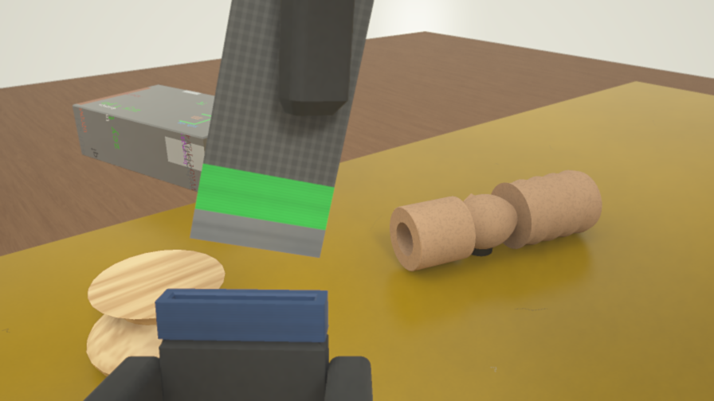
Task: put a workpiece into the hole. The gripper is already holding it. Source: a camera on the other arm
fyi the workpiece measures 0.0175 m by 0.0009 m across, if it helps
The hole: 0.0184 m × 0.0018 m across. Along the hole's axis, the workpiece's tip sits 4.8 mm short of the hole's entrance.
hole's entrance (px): (243, 296)
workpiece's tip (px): (256, 247)
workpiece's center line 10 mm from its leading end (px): (270, 175)
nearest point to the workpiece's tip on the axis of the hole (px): (241, 260)
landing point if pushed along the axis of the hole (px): (257, 281)
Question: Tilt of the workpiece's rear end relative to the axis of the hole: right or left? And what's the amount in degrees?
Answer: 13° right
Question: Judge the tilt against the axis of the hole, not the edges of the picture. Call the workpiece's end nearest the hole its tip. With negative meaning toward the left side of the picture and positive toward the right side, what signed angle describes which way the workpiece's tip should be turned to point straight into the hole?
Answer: +13°
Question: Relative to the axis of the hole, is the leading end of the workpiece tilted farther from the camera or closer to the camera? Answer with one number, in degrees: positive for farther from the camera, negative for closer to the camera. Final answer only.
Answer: -1
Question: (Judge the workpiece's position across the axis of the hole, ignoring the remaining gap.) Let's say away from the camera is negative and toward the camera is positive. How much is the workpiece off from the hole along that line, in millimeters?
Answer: -5.2 mm
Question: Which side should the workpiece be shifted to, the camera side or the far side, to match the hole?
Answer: The camera side, 5.2 mm.
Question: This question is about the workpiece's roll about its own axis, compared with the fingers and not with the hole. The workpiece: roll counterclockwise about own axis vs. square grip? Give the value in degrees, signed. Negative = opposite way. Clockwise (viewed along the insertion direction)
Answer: -24
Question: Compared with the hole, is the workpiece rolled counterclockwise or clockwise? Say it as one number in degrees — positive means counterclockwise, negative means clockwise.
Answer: 14
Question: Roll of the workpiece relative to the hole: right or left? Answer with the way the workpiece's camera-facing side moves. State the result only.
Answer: right
